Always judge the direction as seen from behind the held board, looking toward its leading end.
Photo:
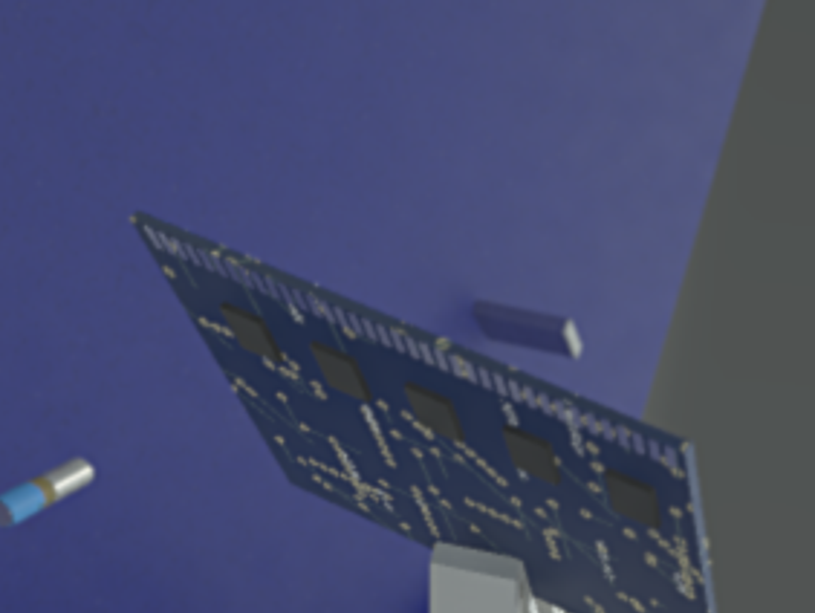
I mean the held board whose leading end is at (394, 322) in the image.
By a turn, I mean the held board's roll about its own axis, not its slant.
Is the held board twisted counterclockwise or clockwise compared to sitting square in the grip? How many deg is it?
counterclockwise, 16 degrees
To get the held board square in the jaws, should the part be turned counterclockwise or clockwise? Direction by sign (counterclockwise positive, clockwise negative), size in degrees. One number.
-16
